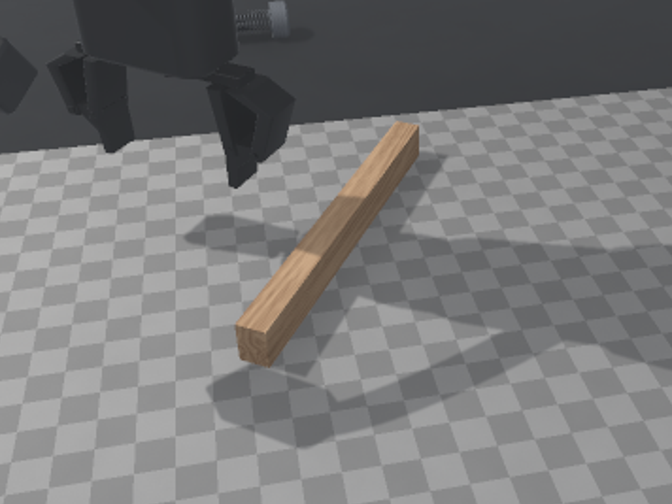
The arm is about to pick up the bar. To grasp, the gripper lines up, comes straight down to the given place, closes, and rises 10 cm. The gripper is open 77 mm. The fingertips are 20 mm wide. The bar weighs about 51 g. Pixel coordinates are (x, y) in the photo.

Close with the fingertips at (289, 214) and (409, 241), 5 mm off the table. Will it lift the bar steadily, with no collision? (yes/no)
yes
